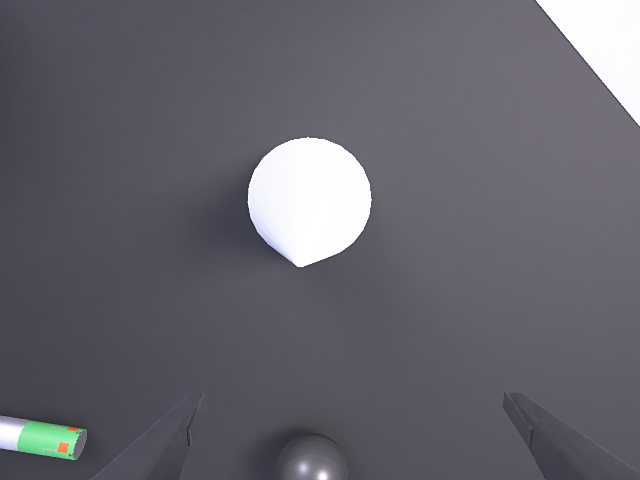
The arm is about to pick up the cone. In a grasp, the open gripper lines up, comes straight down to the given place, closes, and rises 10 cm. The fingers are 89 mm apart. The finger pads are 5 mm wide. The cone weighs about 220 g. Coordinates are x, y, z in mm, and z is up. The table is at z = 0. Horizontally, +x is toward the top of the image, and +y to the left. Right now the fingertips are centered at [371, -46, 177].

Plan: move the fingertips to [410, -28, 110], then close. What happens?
It slips out of the fingers as they lift.

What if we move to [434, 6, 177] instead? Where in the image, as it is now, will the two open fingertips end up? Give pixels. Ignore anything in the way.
[1, 190] and [334, 189]

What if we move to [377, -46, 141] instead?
[229, 328] and [467, 328]

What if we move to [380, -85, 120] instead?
[334, 300] and [548, 300]

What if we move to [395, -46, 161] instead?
[214, 304] and [491, 304]
